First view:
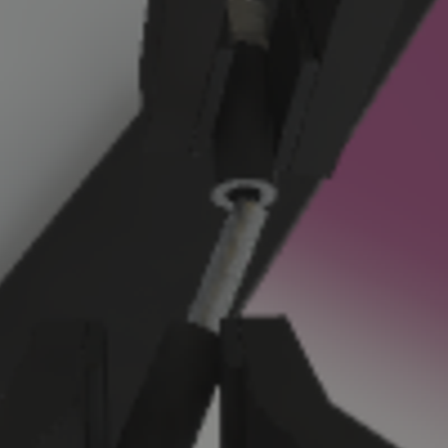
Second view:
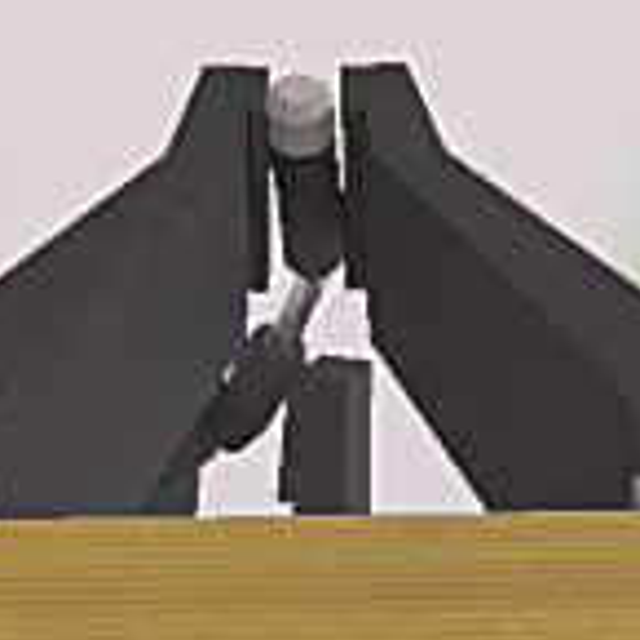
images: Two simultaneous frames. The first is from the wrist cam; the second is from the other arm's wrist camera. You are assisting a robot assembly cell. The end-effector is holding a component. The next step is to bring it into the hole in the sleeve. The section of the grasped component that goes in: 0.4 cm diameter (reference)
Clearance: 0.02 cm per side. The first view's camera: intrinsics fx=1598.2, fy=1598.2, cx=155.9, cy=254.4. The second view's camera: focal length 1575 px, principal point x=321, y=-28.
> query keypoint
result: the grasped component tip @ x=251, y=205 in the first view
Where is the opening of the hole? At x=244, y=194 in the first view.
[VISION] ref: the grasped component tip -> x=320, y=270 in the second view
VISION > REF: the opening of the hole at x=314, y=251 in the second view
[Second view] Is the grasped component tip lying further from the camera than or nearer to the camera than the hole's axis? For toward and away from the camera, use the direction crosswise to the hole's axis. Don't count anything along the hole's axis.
nearer
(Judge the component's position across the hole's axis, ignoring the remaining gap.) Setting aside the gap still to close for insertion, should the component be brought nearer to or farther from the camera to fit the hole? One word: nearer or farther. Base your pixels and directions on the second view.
farther
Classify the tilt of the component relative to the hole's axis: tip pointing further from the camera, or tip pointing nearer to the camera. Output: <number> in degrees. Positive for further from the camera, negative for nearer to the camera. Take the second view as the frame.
-5
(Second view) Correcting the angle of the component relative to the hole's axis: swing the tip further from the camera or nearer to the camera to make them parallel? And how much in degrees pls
5° further
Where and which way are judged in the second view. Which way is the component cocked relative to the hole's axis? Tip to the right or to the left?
right
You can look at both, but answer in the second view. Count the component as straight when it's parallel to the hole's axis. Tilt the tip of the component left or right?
Left
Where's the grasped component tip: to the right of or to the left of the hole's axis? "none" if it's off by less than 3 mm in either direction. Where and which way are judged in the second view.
none
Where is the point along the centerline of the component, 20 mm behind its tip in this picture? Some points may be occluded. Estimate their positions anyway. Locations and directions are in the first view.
x=192, y=354
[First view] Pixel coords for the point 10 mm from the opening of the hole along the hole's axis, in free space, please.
x=246, y=272
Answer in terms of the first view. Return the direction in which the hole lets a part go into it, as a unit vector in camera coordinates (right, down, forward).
[0.00, -0.90, 0.44]
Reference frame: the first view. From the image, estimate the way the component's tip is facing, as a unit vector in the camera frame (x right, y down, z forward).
[0.35, -0.84, 0.42]
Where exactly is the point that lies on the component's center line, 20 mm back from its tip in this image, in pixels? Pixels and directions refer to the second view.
x=272, y=358
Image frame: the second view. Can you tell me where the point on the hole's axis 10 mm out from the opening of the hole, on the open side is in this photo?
x=319, y=303
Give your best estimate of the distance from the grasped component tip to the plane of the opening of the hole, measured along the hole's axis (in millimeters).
2.0
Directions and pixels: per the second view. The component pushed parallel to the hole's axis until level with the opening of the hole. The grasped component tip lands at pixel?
x=319, y=260
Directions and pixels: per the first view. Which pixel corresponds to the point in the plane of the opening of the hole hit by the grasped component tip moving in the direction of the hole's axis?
x=251, y=190
